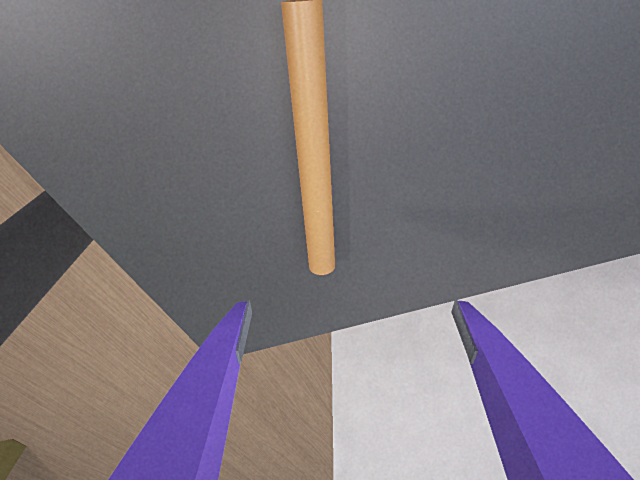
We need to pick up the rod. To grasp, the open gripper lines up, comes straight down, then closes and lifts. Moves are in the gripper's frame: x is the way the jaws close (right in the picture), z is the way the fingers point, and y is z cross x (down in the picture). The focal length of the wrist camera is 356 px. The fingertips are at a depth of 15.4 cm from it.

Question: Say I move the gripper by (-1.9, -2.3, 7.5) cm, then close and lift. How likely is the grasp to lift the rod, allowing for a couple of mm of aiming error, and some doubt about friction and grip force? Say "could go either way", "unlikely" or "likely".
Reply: unlikely
